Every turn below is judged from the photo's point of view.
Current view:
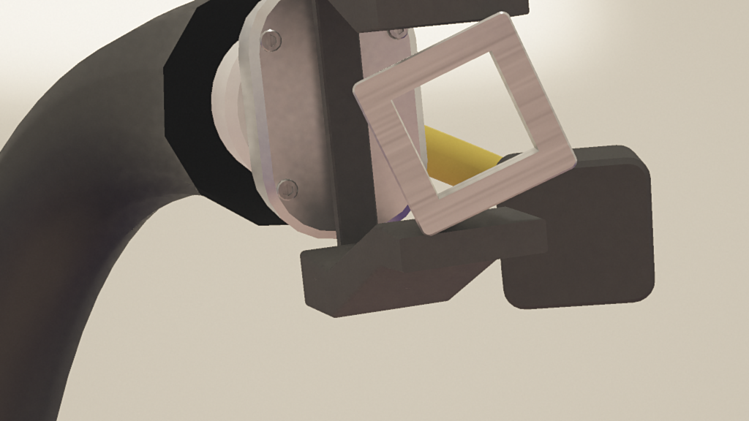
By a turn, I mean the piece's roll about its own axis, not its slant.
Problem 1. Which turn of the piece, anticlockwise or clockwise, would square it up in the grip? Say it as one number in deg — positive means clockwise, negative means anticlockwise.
21

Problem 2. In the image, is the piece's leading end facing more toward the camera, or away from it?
toward
